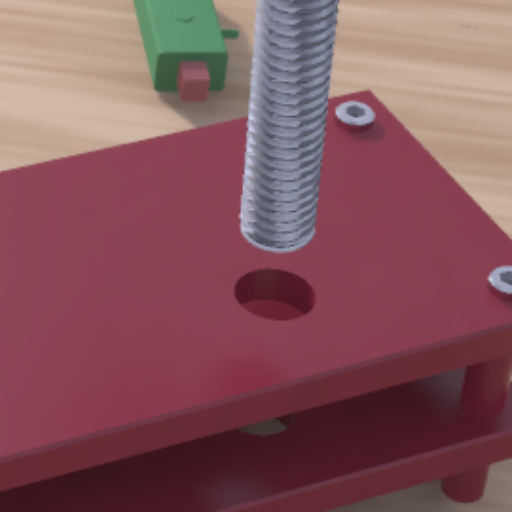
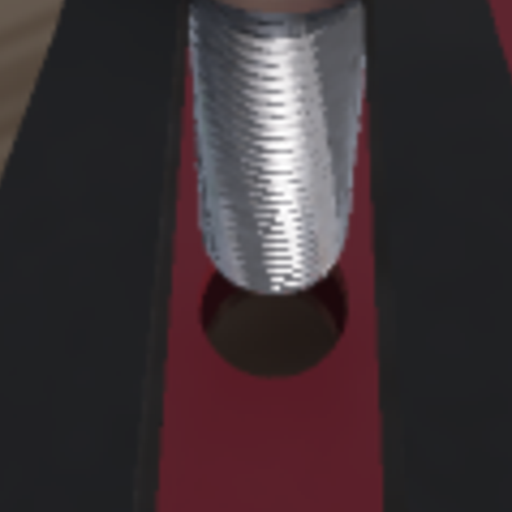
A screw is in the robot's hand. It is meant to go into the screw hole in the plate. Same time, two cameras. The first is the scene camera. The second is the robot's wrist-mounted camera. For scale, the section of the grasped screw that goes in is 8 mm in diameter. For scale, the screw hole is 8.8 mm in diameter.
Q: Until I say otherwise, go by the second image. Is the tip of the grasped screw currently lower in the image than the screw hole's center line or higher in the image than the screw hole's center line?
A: Higher
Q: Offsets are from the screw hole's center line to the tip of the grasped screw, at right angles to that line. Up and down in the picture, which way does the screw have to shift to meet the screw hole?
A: Down
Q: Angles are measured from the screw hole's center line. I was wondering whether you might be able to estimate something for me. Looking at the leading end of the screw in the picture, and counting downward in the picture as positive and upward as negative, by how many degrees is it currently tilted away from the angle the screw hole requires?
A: +6°
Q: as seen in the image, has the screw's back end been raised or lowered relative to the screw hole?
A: it's been raised.
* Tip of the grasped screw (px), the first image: (277, 229)
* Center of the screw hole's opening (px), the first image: (275, 294)
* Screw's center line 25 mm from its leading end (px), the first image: (294, 40)
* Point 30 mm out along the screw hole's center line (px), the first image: (312, 60)
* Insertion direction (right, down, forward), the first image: [-0.05, 0.78, 0.63]
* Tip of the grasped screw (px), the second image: (273, 227)
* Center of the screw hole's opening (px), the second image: (273, 301)
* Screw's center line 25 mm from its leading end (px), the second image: (278, 45)
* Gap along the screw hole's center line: 10.1 mm
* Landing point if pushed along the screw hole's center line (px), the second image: (273, 264)
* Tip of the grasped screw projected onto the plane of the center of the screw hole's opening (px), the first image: (265, 304)
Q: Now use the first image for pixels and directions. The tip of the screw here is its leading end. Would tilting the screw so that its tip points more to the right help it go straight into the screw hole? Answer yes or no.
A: no
